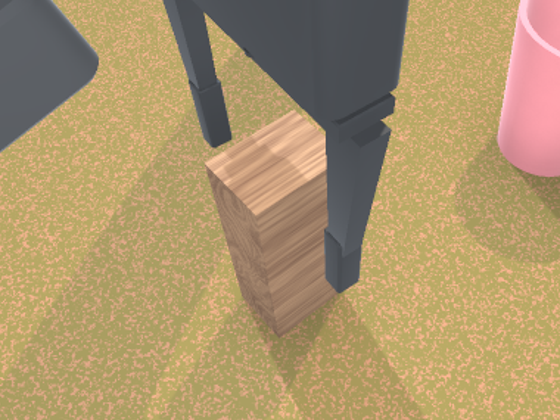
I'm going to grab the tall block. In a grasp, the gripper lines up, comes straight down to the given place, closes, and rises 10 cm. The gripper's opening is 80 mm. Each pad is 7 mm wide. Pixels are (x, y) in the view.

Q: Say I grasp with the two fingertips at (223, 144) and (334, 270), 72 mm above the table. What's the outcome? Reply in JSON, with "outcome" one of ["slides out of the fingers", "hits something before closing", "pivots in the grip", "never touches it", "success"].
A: {"outcome": "success"}
